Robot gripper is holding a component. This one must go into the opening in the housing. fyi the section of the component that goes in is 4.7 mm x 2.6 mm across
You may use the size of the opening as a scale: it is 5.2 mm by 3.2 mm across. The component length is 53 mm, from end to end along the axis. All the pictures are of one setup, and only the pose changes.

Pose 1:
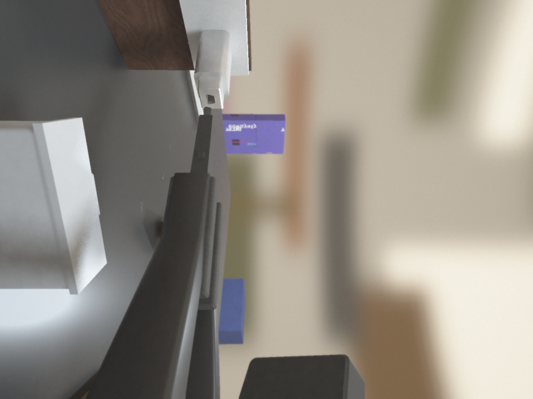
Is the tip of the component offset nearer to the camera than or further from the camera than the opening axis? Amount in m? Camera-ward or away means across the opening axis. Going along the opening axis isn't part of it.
0.0001 m nearer
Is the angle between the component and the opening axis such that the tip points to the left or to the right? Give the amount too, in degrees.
0 degrees
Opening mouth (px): [210, 99]
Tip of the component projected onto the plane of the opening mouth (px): [210, 99]

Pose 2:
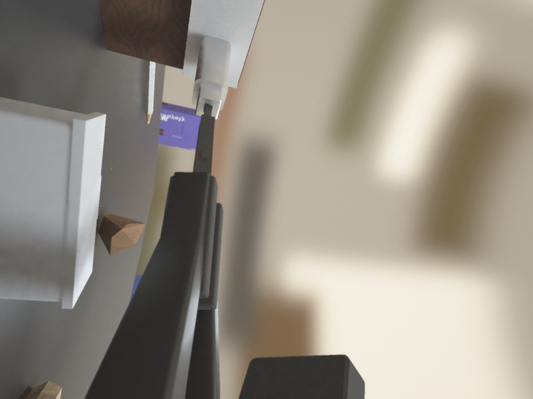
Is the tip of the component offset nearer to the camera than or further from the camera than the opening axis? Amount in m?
0.0001 m further
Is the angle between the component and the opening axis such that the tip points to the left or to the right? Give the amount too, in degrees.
0 degrees
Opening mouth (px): [207, 108]
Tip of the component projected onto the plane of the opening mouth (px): [208, 108]

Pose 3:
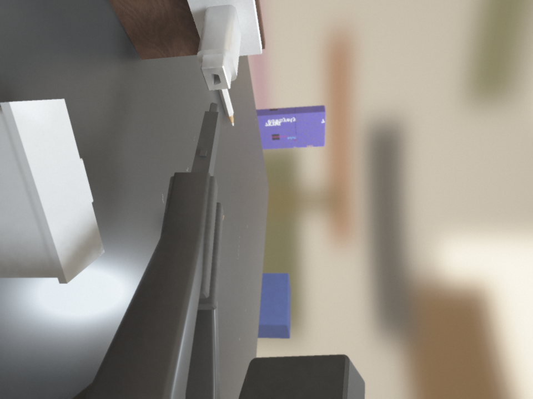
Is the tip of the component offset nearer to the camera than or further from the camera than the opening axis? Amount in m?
0.0065 m further
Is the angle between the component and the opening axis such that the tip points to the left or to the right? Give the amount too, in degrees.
2 degrees right
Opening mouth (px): [215, 79]
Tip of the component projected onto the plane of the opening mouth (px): [217, 93]

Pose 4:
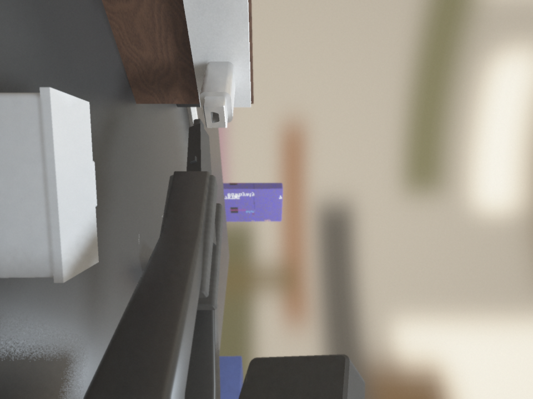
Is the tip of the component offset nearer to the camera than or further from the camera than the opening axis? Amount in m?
0.0019 m further
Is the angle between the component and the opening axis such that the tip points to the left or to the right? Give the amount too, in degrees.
7 degrees left
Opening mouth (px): [215, 117]
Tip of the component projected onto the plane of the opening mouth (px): [199, 118]

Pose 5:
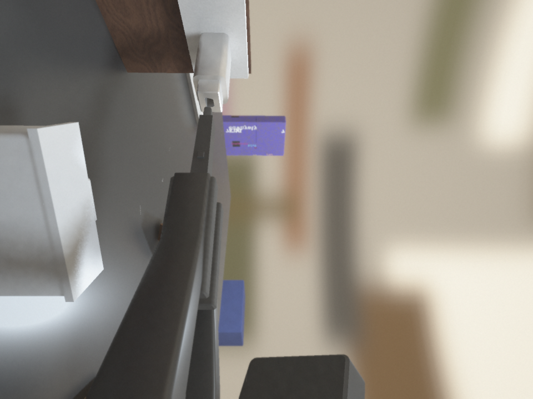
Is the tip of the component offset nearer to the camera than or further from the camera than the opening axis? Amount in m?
0.0000 m
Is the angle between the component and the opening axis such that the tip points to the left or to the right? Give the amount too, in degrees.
0 degrees
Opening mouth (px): [209, 102]
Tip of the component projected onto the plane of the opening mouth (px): [209, 102]
